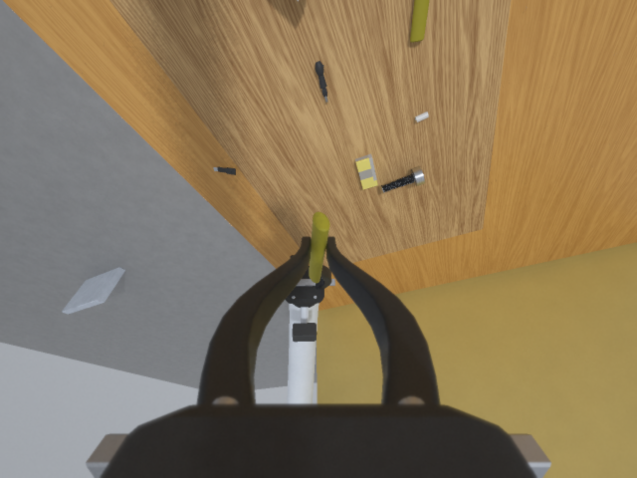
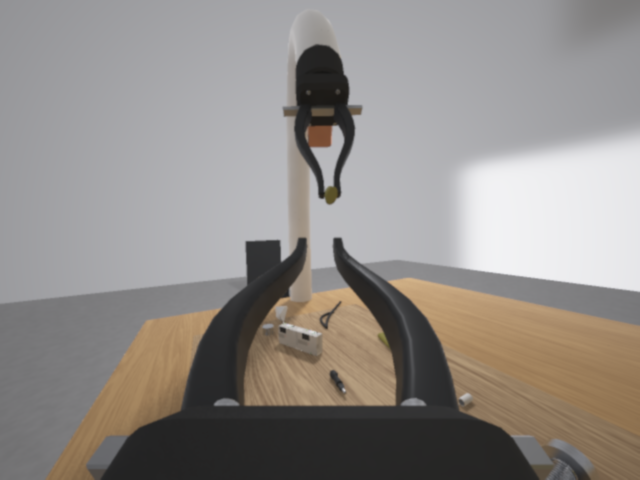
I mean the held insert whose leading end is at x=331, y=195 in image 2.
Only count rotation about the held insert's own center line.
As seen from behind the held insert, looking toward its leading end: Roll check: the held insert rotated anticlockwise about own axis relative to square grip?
yes
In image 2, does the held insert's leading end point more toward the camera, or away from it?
toward
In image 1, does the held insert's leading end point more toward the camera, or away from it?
away
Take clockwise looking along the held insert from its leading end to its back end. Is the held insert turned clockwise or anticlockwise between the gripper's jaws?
clockwise
